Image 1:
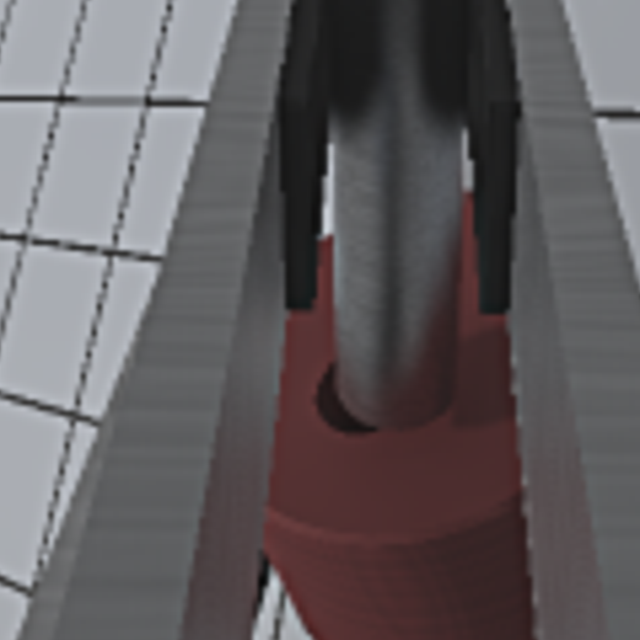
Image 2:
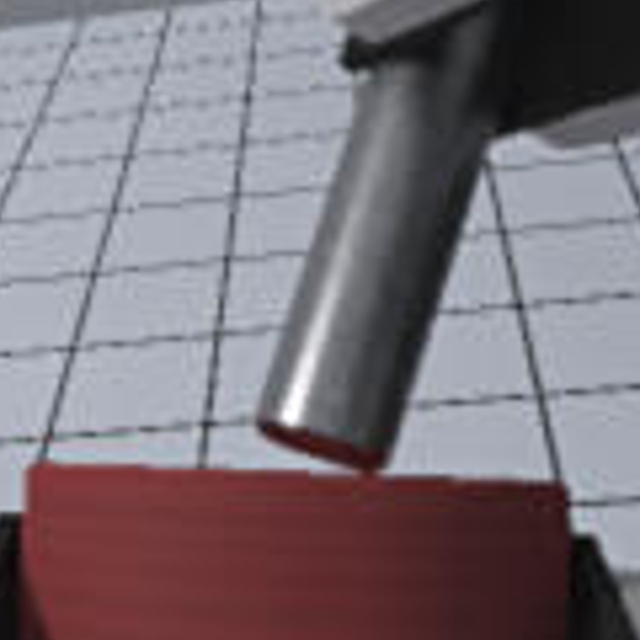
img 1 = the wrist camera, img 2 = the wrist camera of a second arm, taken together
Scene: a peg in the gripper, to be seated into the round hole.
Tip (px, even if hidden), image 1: (396, 386)
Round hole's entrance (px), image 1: (372, 384)
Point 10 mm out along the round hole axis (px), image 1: (346, 322)
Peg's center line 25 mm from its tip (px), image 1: (398, 216)
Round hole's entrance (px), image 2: (268, 470)
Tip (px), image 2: (318, 451)
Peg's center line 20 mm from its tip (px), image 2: (380, 258)
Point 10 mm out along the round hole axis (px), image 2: (272, 366)
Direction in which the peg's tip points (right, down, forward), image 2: [-0.31, 0.94, -0.15]
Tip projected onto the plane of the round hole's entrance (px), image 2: (317, 472)
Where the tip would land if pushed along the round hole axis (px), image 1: (401, 398)
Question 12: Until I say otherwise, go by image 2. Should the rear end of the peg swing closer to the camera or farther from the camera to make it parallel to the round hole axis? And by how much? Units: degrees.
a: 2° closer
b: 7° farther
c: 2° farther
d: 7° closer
d
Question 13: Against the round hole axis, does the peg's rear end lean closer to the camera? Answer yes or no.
No
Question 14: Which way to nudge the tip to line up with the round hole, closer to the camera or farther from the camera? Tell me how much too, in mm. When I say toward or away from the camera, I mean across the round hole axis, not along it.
1 mm farther
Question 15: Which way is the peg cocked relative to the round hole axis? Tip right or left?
Left
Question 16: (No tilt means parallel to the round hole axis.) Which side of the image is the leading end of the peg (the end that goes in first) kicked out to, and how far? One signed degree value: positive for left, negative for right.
16°
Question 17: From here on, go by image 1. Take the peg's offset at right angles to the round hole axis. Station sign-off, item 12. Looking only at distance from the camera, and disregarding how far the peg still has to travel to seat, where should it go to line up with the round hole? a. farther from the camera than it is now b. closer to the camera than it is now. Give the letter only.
a
